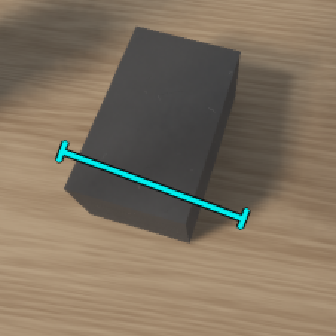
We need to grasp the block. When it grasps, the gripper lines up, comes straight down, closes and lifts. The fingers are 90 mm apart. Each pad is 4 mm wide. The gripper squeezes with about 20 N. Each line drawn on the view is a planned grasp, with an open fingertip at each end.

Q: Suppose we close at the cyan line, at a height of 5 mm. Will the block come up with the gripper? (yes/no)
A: yes
